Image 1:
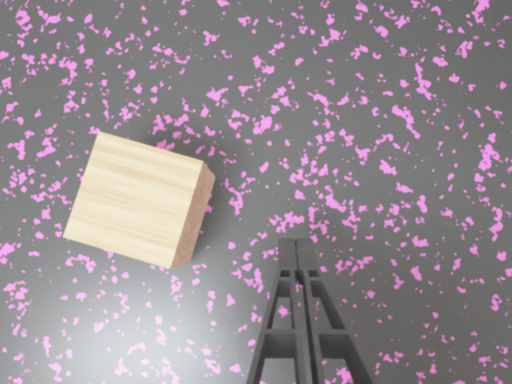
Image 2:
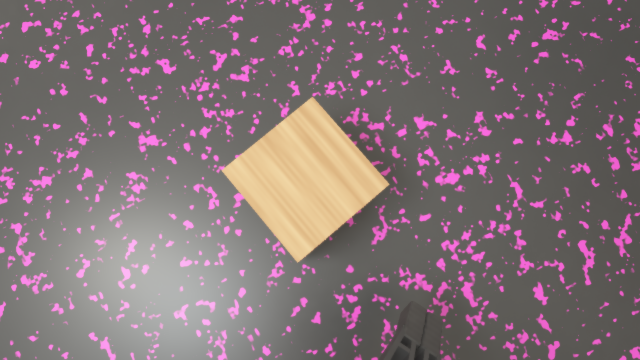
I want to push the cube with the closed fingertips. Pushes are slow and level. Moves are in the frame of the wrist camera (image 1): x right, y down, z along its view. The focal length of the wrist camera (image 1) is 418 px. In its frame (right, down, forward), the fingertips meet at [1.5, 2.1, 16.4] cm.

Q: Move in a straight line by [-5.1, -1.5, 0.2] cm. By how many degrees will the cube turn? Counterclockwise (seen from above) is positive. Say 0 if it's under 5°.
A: 0
